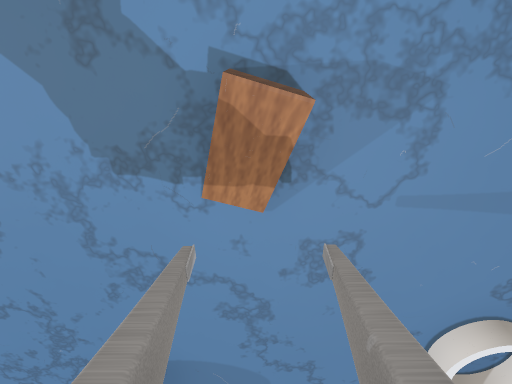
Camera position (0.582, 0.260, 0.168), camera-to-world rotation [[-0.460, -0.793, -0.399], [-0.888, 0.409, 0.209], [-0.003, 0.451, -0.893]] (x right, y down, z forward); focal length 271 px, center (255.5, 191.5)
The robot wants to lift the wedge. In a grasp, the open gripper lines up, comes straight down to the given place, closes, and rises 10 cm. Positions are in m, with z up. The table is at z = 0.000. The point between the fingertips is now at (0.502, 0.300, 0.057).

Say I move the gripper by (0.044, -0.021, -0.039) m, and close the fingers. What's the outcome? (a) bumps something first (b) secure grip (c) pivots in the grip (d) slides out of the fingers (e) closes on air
b
